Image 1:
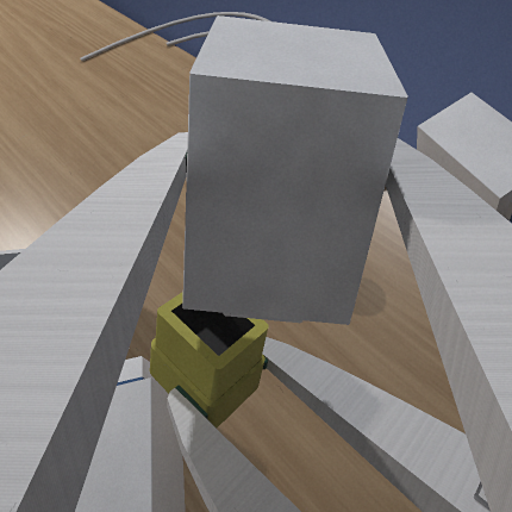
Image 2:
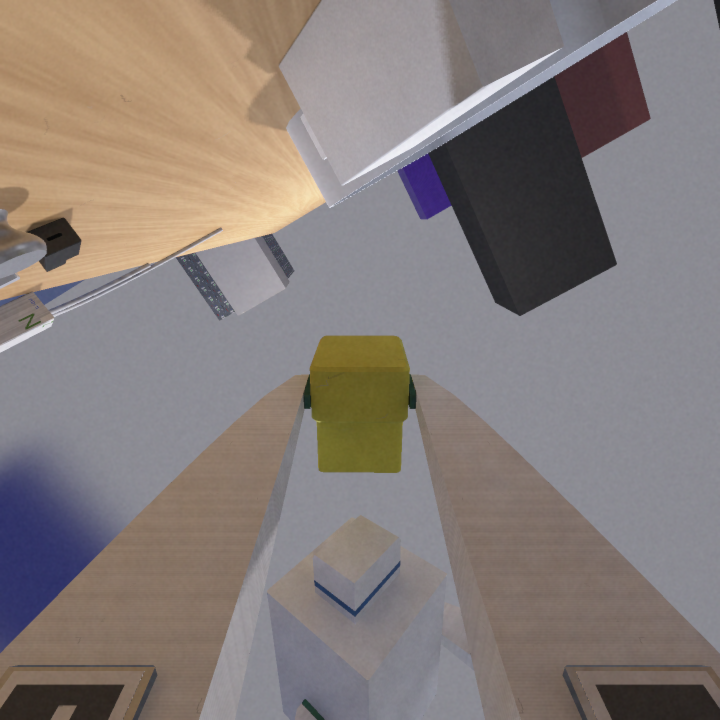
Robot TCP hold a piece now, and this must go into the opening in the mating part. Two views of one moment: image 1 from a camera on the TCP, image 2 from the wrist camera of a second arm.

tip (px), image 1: (264, 298)
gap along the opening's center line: 27.3 mm

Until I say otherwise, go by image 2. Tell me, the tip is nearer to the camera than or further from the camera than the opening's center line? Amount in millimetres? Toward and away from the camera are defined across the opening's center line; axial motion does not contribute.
nearer, 19.8 mm
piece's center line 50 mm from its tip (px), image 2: (359, 644)

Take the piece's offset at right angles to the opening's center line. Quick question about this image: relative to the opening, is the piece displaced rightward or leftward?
It's displaced leftward.

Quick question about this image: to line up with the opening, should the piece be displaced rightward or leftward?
It should be displaced rightward.
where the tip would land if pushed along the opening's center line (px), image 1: (252, 351)
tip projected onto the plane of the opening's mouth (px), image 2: (357, 477)
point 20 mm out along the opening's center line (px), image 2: (360, 491)

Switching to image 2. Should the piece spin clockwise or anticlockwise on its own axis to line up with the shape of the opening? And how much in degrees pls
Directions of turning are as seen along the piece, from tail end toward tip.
clockwise, 39 deg

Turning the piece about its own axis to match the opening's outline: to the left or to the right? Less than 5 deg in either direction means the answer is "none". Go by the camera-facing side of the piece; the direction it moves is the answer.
right
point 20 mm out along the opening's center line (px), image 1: (218, 280)
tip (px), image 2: (357, 545)
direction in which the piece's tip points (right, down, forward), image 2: [-0.01, -0.93, -0.38]
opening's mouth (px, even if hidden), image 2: (360, 445)
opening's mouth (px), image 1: (213, 318)

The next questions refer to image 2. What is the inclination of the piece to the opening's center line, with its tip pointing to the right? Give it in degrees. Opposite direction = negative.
-1
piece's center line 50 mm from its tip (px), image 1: (281, 171)

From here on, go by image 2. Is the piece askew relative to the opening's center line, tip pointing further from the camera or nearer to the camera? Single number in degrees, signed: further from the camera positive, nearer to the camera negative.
-3

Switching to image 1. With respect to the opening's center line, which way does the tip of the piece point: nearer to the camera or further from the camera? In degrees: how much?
nearer, 1 deg
